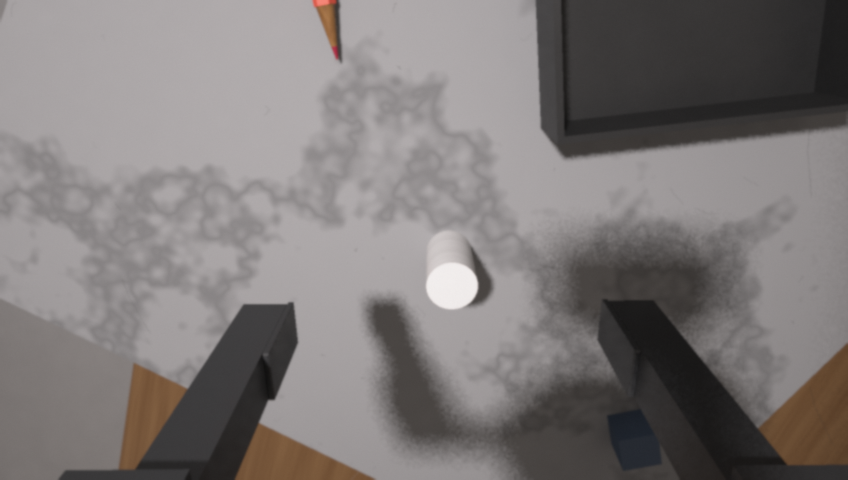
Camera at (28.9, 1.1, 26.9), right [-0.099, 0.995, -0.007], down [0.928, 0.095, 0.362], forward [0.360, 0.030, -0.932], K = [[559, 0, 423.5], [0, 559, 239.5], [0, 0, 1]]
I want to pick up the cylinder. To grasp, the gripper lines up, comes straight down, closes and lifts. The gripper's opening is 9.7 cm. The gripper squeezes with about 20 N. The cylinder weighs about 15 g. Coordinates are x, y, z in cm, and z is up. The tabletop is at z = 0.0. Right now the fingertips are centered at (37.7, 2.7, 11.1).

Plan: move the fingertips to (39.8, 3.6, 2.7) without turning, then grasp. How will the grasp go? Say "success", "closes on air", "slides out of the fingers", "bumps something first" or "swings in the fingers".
success
